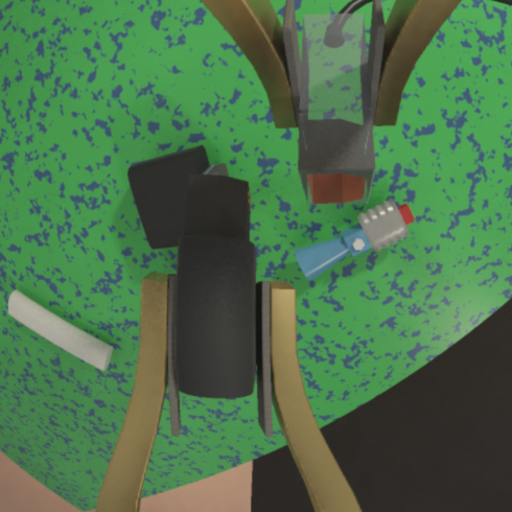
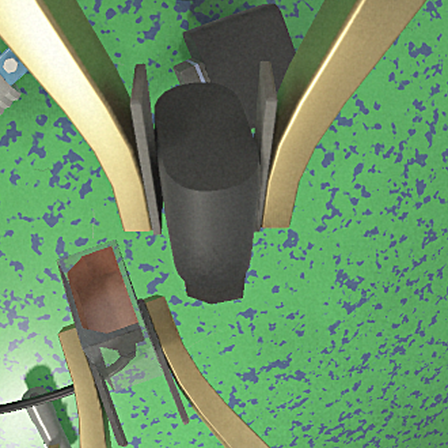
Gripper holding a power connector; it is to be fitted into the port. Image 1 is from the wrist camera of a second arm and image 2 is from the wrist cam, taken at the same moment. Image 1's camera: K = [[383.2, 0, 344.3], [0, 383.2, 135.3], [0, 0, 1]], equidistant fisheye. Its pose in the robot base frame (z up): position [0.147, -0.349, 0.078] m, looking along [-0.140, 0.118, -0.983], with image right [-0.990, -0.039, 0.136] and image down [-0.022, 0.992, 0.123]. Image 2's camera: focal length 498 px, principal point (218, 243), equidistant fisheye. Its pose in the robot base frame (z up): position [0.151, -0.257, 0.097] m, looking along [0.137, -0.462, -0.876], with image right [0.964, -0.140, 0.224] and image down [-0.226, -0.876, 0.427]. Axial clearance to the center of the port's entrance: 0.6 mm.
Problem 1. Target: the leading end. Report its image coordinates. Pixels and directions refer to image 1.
(223, 189)
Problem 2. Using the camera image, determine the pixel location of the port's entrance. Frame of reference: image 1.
(337, 190)
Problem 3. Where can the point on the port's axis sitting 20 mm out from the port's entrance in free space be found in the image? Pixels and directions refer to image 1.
(339, 265)
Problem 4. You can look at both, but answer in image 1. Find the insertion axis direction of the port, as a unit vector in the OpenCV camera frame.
[-0.03, -0.89, 0.45]
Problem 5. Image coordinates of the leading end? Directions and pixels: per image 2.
(207, 264)
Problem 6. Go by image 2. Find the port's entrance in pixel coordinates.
(99, 291)
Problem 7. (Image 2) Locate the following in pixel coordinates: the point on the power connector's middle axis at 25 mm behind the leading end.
(205, 209)
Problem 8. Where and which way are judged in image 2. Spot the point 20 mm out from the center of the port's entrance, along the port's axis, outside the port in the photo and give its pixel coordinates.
(82, 255)
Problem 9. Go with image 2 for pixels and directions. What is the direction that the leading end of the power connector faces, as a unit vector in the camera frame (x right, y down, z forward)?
[-0.01, 0.53, 0.85]
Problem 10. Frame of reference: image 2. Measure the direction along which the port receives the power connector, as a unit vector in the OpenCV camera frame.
[-0.02, 0.49, 0.87]
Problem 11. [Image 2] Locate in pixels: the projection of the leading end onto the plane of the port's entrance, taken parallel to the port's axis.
(207, 265)
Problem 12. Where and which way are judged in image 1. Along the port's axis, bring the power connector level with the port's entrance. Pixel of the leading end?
(223, 187)
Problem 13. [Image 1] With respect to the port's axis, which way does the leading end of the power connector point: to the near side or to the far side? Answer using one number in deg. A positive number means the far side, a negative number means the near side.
-2
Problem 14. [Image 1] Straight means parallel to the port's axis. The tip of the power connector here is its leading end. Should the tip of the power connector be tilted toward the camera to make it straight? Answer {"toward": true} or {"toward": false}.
{"toward": false}
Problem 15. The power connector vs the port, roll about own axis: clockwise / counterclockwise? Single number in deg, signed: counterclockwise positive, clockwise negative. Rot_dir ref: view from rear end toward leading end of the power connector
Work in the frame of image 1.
-10
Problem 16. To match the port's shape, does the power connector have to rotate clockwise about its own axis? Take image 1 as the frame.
No
